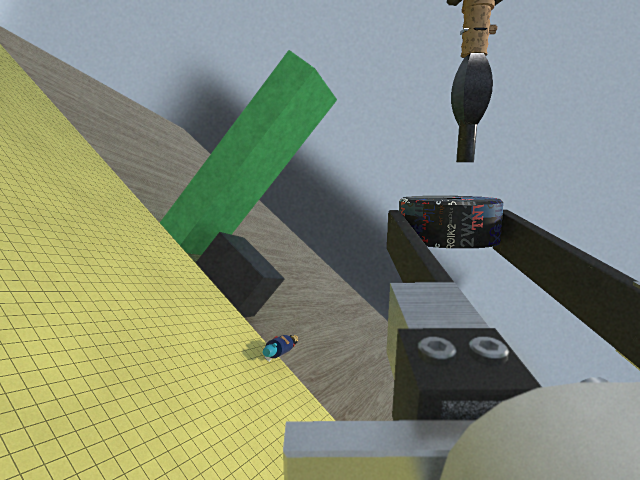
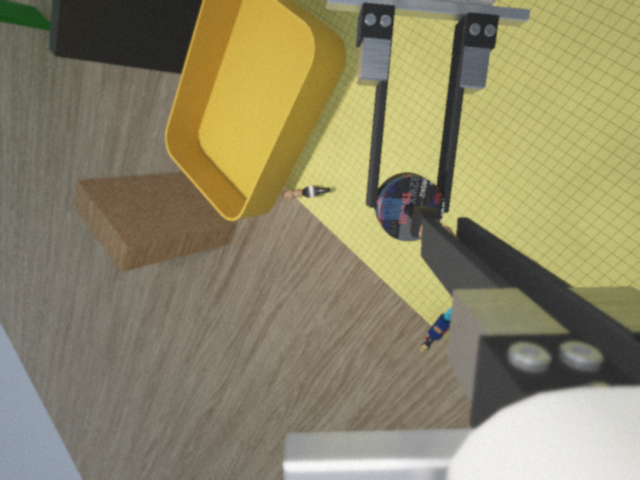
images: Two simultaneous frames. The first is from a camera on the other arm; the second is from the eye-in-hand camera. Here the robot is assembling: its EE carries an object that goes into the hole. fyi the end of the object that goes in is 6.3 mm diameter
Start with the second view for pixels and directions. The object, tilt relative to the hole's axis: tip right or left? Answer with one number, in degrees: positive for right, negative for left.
1
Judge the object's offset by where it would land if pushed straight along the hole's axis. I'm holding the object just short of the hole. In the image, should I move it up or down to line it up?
down
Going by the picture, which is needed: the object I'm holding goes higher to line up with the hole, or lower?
lower
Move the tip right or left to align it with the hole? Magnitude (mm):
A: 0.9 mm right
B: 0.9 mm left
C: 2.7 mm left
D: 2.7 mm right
D
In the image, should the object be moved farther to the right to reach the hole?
Yes
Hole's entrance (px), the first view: (452, 198)
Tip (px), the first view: (465, 162)
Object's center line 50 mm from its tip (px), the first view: (477, 14)
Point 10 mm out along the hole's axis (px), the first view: (454, 171)
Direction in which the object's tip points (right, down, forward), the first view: [-0.01, 0.98, 0.19]
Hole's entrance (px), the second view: (409, 209)
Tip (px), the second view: (411, 210)
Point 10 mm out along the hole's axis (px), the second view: (414, 213)
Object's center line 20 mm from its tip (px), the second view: (420, 219)
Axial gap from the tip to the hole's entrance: 13.4 mm
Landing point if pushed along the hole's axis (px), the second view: (405, 204)
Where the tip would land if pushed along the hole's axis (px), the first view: (463, 198)
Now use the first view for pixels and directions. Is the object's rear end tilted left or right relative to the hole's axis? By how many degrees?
Right, 1°
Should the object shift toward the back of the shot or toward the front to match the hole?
Toward the back
